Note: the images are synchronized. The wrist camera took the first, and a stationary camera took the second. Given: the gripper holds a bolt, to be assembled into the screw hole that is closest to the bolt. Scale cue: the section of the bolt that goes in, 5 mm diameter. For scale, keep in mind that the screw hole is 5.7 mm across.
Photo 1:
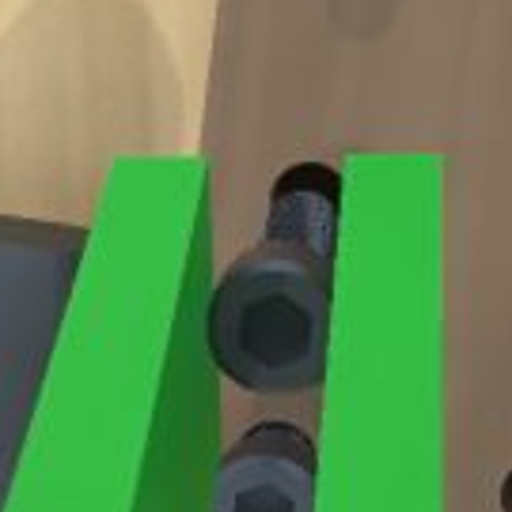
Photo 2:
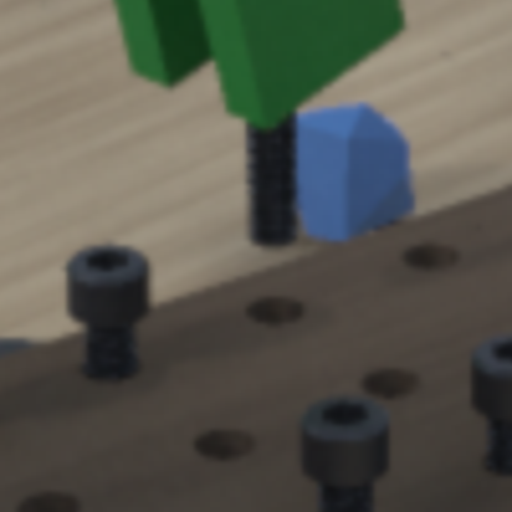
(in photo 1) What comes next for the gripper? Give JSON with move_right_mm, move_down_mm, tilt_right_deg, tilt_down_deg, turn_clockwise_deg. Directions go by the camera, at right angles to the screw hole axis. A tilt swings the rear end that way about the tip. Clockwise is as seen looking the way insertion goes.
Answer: {"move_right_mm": 0.0, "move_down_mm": 0.0, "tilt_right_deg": 0, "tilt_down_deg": 0, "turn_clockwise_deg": 0}
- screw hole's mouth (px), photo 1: (310, 202)
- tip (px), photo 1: (303, 227)
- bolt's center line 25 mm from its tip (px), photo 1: (275, 329)
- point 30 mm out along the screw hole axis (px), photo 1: (280, 314)
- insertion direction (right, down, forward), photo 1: [0.04, -0.13, 0.99]
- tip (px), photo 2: (273, 237)
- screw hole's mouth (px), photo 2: (275, 310)
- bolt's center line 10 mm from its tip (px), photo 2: (271, 142)
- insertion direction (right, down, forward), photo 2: [-0.02, 0.92, 0.40]
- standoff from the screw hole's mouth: 7.8 mm
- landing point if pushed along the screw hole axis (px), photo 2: (275, 310)
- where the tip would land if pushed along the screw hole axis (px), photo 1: (310, 202)
